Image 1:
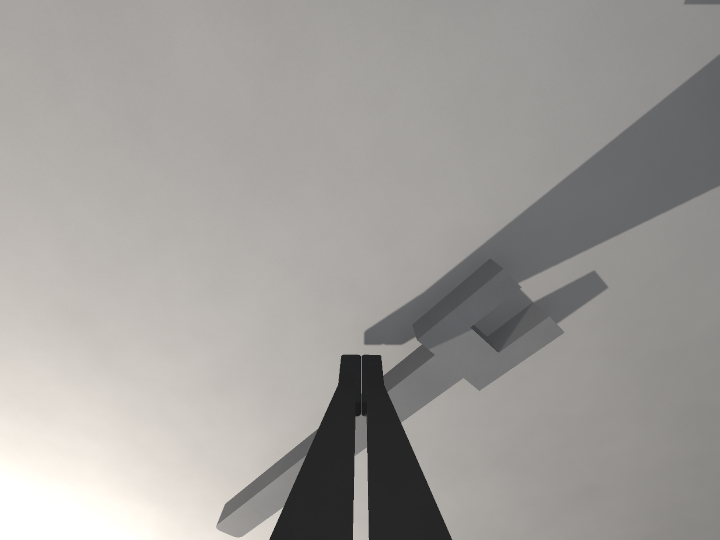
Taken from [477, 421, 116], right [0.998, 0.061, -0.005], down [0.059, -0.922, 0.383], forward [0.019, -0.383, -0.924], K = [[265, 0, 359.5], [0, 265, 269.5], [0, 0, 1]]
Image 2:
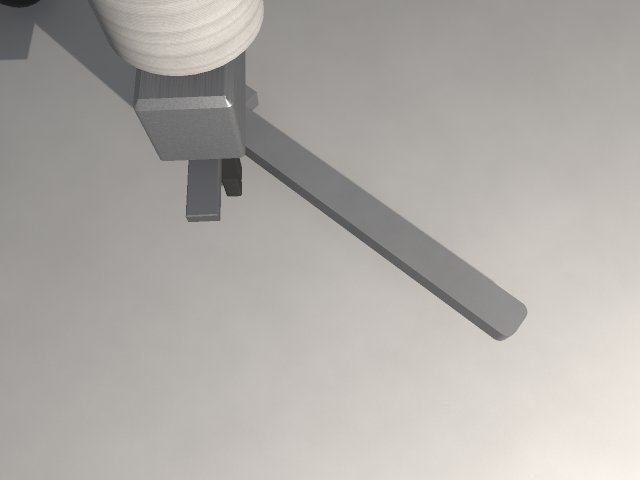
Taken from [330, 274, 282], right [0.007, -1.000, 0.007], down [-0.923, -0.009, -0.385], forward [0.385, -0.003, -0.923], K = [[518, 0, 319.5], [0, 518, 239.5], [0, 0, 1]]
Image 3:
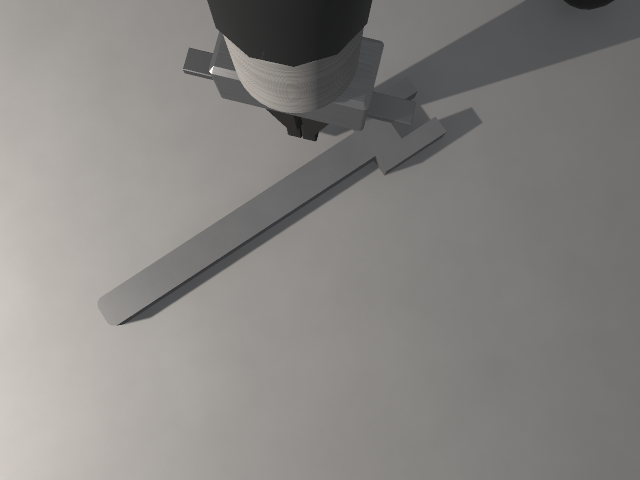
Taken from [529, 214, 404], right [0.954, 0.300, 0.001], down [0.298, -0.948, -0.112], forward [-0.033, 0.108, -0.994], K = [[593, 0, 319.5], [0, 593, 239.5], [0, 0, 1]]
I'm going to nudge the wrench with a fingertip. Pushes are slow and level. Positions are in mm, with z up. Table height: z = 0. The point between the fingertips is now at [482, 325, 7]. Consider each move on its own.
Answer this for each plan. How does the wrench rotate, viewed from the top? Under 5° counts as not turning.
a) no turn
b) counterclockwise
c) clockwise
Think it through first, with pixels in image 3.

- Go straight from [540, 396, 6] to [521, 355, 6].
Center of mass: [283, 199]
Path: [412, 61] to [369, 107]
The line of the push goes through the center of mass.
That leaves almost no lever to turn it.
Answer: a

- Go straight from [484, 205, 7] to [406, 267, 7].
Center of mass: [283, 199]
Path: [250, 300] to [171, 178]
Looking along the push, its line passes 56 mm left of the center of mass.
Pushing on the left turns it clockwise.
Answer: c

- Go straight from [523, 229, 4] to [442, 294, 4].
Center of mass: [283, 199]
Path: [318, 283] to [234, 157]
Looking along the push, its line passes 12 mm left of the center of mass.
Pushing on the left turns it clockwise.
Answer: c

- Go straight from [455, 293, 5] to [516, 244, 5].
Center of mass: [283, 199]
Path: [251, 163] to [314, 258]
Looking along the push, its line passes 5 mm right of the center of mass.
Pushing on the right turns it counterclockwise.
Answer: b

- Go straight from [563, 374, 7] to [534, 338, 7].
Center of mass: [283, 199]
Path: [436, 99] to [381, 136]
Looking along the push, its line passes 1 mm left of the center of mass.
That leaves almost no lever to turn it.
Answer: a
